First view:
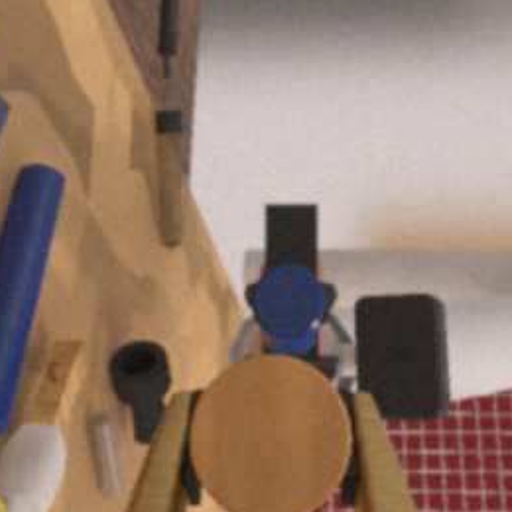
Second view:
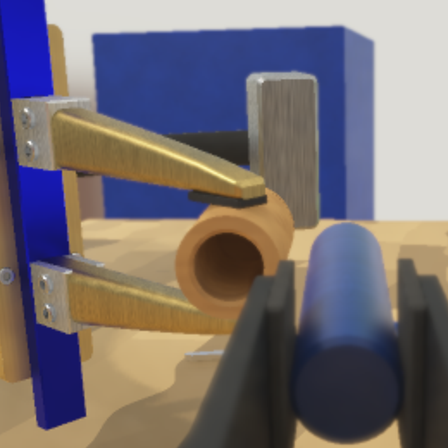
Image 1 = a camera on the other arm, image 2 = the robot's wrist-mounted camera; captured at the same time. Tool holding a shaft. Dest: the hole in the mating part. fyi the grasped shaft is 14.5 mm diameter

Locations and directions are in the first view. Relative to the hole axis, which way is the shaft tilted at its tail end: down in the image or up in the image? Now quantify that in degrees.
1.0° up
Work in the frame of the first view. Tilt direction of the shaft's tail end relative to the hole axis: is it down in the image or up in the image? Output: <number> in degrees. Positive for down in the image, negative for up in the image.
-1.0
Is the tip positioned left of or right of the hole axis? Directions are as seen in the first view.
right
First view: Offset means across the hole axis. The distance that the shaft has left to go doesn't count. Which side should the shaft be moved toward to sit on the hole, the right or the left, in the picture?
left
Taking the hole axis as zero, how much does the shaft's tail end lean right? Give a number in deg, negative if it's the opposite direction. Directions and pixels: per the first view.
1.1
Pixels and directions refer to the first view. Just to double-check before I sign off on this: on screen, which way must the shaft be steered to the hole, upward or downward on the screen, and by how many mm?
Downward, 24.4 mm
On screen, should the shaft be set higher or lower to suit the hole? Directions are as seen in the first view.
lower
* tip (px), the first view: (288, 300)
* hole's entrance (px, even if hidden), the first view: (271, 433)
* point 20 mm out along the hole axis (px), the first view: (272, 432)
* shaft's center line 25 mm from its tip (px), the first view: (288, 313)
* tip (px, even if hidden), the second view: (345, 257)
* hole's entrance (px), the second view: (228, 268)
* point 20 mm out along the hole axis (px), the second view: (213, 295)
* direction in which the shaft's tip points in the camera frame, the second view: [0.03, -0.30, 0.95]
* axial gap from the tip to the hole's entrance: 3.5 mm
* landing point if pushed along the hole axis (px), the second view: (346, 253)
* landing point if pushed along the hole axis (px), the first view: (288, 297)
